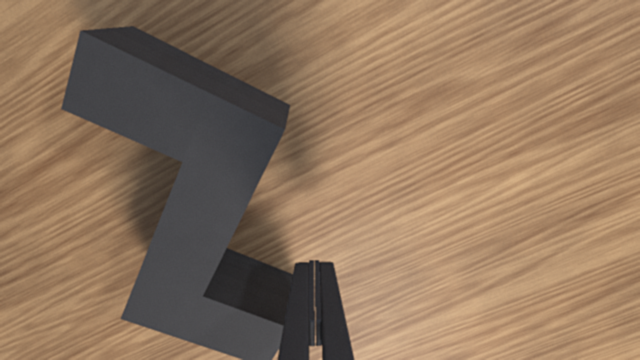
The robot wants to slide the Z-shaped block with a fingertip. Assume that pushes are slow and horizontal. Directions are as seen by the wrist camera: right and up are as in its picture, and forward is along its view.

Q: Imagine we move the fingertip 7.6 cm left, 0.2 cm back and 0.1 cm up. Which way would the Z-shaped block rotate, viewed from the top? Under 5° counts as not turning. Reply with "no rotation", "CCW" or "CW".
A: CW
